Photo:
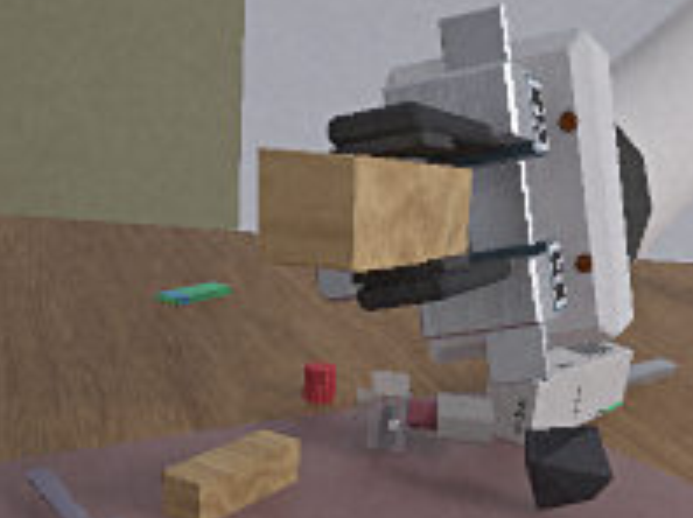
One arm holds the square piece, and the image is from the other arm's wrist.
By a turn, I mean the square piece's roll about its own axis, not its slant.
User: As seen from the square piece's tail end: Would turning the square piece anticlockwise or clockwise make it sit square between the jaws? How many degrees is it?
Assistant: Clockwise, 14 deg

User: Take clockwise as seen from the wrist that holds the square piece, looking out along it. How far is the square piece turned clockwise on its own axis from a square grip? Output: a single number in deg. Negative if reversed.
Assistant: -14
